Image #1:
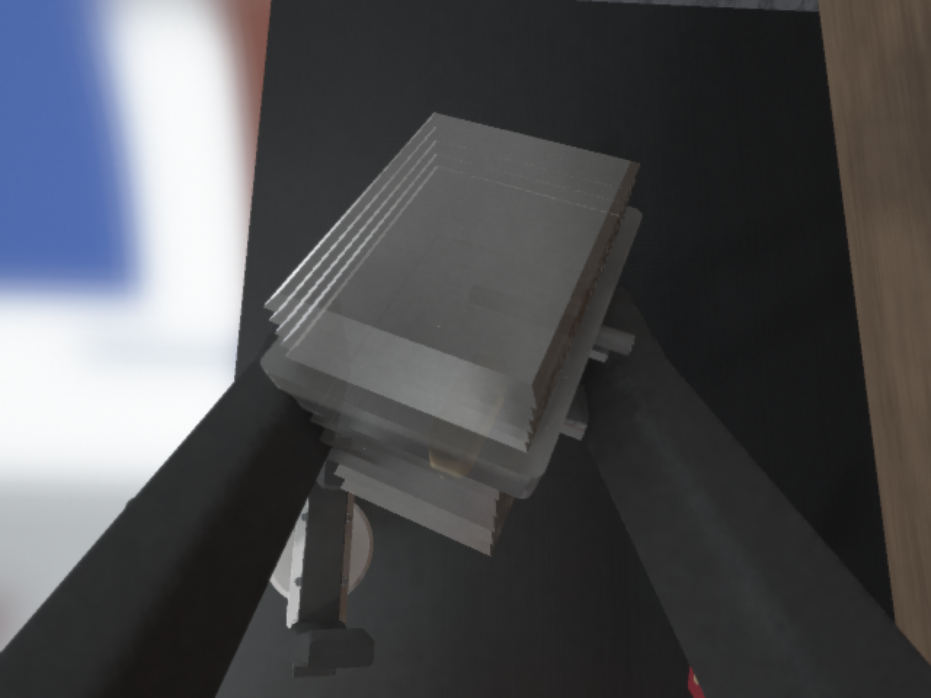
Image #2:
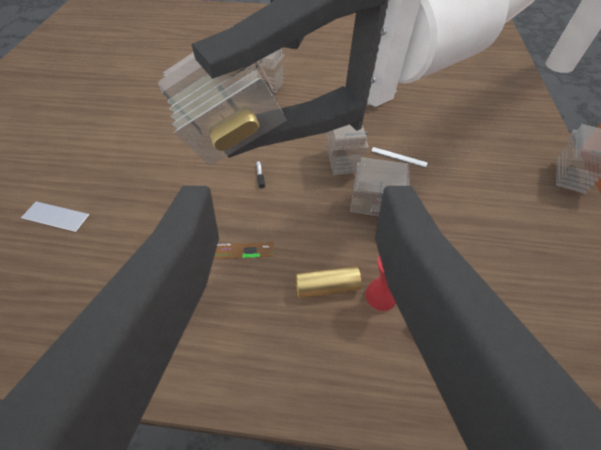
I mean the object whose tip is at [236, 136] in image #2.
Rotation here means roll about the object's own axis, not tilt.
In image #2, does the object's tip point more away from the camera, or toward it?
toward
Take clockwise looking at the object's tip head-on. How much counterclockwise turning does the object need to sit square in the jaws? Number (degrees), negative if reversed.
-24
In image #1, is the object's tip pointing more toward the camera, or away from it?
away
